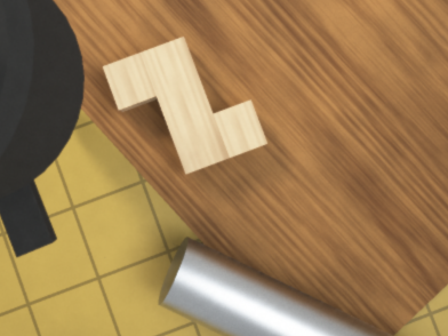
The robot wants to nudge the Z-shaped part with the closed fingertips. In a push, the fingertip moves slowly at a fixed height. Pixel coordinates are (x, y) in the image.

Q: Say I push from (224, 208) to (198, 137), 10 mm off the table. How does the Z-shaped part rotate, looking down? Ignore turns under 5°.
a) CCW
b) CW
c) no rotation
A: c
